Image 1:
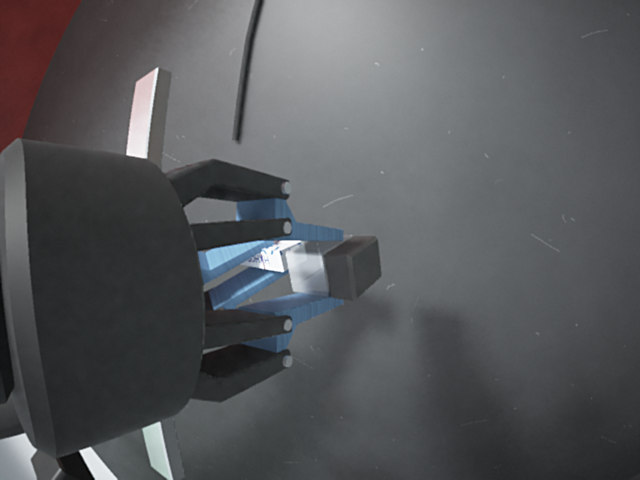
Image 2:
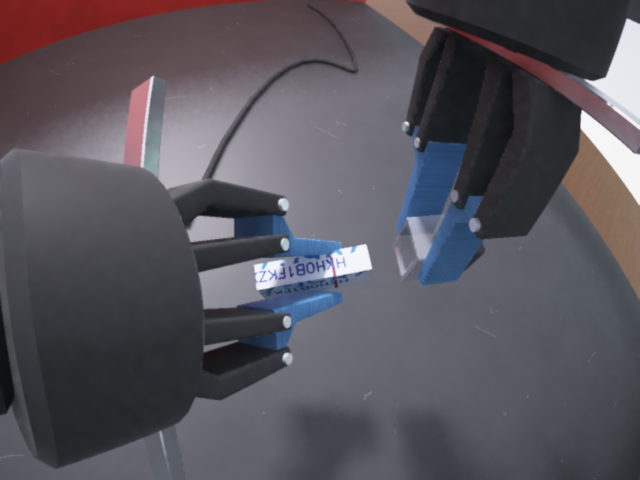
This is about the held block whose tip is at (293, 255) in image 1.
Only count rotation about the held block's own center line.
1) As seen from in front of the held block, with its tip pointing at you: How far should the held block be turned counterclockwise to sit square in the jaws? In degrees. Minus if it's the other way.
24.0
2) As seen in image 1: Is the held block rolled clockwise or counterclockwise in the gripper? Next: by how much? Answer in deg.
Clockwise, 24.0°
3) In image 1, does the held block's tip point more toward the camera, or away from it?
Toward
